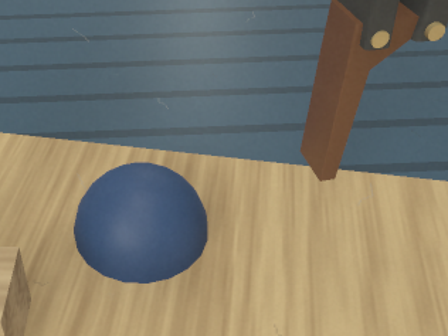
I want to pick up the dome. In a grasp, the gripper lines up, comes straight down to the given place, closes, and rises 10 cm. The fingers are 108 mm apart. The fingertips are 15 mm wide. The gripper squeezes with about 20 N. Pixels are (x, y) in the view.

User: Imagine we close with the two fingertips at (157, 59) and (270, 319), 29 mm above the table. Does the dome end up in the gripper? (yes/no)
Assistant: no
